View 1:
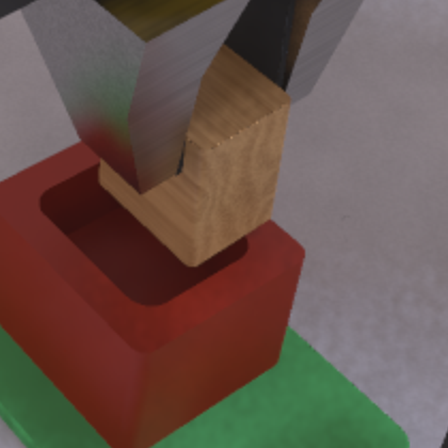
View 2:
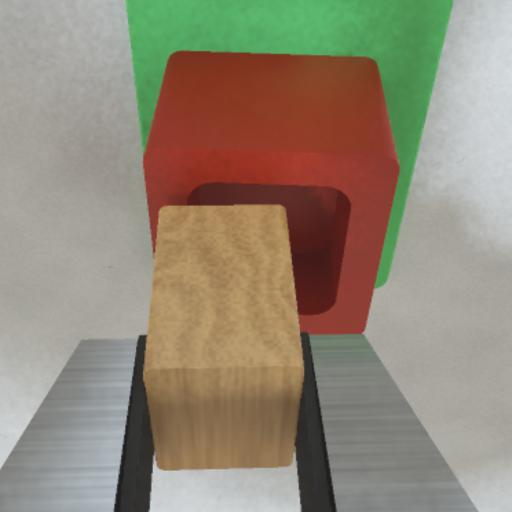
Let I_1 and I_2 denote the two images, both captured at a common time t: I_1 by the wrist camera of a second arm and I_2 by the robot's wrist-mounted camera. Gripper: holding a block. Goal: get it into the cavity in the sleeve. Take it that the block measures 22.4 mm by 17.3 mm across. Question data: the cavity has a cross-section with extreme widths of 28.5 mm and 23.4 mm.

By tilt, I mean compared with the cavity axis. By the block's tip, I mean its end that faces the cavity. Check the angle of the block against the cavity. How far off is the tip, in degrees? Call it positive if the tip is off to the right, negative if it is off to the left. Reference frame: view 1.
+2°
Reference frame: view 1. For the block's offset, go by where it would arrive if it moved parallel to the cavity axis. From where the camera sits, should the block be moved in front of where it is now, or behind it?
in front
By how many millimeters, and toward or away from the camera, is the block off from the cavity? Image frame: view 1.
3.3 mm away from the camera.
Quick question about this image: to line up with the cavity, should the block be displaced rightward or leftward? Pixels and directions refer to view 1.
It should be displaced leftward.
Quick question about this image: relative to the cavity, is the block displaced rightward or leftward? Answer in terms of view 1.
It's displaced rightward.
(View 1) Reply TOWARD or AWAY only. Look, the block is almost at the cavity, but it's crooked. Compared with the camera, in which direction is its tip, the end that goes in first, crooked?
AWAY
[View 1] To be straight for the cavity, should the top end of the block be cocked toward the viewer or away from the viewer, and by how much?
Away from the viewer, 4°
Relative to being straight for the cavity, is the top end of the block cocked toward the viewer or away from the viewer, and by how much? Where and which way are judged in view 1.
Toward the viewer, 4°
